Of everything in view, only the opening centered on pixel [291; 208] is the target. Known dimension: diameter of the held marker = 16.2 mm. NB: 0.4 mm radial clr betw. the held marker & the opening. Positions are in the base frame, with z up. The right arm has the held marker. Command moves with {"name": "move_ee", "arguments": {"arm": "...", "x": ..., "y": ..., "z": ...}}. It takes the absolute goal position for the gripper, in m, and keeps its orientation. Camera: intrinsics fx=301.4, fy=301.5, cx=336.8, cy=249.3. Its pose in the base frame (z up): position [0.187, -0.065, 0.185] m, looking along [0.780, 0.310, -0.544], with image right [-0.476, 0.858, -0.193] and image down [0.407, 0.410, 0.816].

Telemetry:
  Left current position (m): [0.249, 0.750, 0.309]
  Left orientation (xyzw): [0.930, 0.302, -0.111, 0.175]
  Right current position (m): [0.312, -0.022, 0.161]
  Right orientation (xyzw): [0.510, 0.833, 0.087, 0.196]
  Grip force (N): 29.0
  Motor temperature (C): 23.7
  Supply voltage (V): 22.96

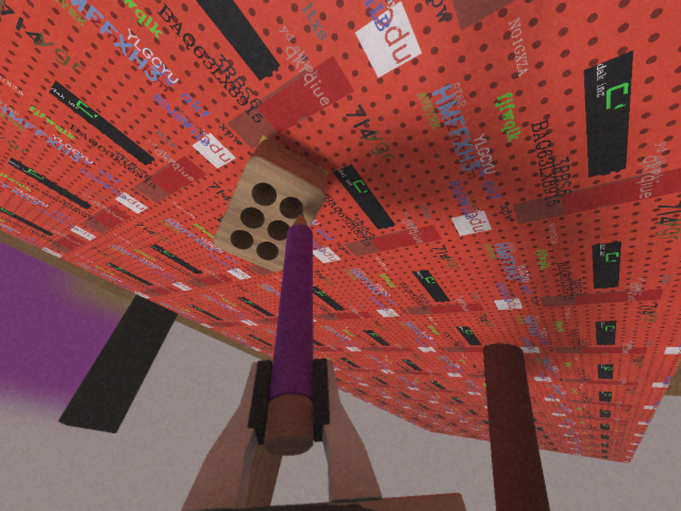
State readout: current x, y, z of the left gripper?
[0.249, 0.750, 0.309]
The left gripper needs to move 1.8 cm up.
{"name": "move_ee", "arguments": {"arm": "left", "x": 0.249, "y": 0.750, "z": 0.327}}
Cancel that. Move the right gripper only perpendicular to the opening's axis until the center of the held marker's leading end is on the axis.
{"name": "move_ee", "arguments": {"arm": "right", "x": 0.313, "y": -0.029, "z": 0.162}}
